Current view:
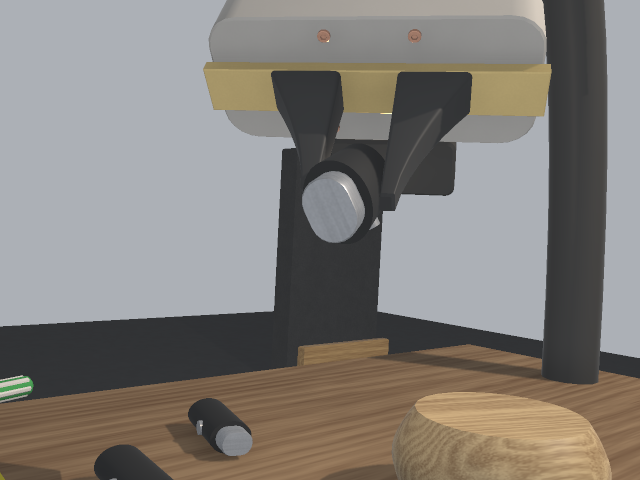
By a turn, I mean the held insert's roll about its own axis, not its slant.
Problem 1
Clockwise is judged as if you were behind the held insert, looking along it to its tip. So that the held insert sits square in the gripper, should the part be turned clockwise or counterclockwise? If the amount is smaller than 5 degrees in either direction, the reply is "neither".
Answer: Counterclockwise

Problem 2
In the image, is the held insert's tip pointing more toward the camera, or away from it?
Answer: Toward

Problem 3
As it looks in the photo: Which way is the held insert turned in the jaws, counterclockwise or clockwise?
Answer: Counterclockwise
